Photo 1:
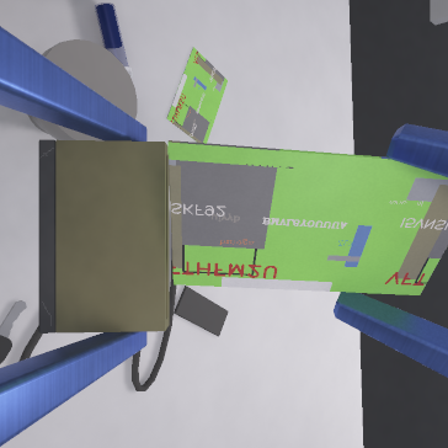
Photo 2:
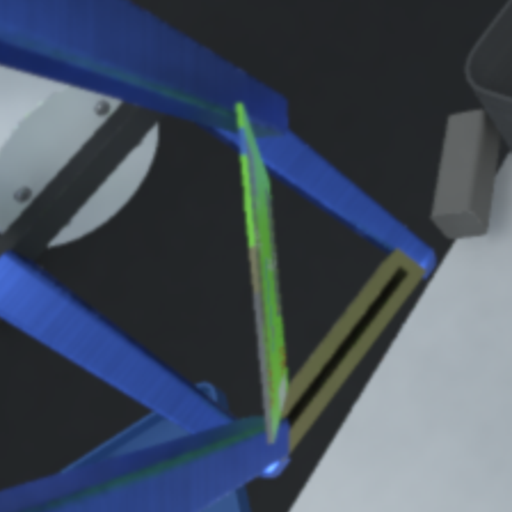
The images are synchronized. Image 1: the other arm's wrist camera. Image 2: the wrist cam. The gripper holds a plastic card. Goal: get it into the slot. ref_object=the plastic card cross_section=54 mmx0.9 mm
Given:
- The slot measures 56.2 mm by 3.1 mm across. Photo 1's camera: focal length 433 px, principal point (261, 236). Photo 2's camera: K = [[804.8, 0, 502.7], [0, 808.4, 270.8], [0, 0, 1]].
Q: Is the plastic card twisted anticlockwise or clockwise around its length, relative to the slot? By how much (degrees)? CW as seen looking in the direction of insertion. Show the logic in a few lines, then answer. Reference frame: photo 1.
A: Across its tip, its midline runs from (168, 146) to (173, 280)
Matched to the slot, that would run from (176, 135) to (166, 310)
So it's rolled about 43° anticlockwise
=> 43 degrees anticlockwise

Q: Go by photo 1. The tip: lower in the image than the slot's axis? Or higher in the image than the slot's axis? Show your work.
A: Tip at (171, 222), slot at (167, 236)
Gap along the axis ≈ 4.5 mm
Pushed straight in, it lands at (155, 222)
Its miss has a component of 13.8 px toward the top of the picture
Scale that way ≈ 3.13 px/mm
Offset = 13.8 / 3.13 = 4.4 mm
=> higher

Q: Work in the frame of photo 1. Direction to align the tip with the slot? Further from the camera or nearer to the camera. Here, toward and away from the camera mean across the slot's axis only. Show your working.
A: Tip at (171, 222), slot at (167, 236)
Gap along the axis ≈ 4.5 mm
Pushed straight in, it lands at (155, 222)
Its miss has a component of 11.5 px nearer to the camera
Scale that way ≈ 0.47 px/mm
Offset = 11.5 / 0.47 = 24.5 mm
=> further

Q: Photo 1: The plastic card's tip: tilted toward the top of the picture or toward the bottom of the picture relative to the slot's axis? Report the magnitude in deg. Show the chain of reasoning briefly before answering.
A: Tip at (171, 222)
50 mm back along its center line: (338, 232)
If it were straight, that would be at (339, 223)
The difference has a component of 9.3 px toward the bottom of the picture
At about 3.31 px/mm, that's 9.3 / 3.31 = 2.8 mm
Its rear end leans asin(2.8 / 50) = 3° that way, so its tip points toward the top of the picture
=> 3 degrees up

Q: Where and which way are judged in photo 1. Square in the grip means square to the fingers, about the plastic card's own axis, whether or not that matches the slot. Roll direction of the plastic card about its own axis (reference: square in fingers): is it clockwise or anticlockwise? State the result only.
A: anticlockwise
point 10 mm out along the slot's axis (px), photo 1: (196, 236)
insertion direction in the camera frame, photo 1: [-1.00, 0.00, -0.08]
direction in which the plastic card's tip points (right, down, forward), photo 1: [-0.99, -0.06, -0.10]
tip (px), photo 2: (276, 283)
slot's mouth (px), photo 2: (342, 351)
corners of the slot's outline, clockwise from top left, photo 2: (399, 266), (408, 272), (280, 442), (271, 435)
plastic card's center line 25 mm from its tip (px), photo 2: (272, 281)
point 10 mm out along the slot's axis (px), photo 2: (344, 351)
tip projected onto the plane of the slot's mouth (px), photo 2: (277, 284)

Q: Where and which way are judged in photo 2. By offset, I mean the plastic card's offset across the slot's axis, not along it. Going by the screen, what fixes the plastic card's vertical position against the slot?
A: Bring it lower

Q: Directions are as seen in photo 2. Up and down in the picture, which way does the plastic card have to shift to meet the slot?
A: Down

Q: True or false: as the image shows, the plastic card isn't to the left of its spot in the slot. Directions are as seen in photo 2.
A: False

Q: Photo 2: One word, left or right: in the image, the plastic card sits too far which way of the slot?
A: left
